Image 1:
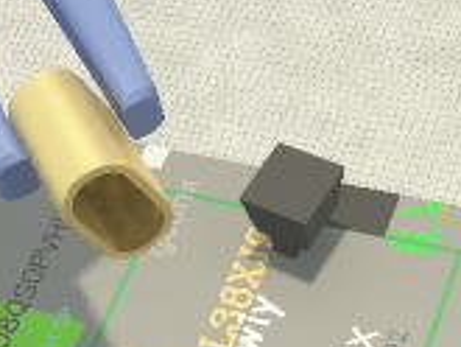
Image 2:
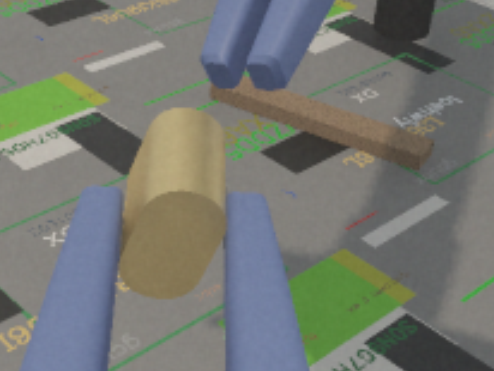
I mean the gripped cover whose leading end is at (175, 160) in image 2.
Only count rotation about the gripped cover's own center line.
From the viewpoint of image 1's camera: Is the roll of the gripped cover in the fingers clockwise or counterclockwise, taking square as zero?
counterclockwise

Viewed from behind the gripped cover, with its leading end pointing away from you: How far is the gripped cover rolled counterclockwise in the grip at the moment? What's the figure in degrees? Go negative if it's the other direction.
-19

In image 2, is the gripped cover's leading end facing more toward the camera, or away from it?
away
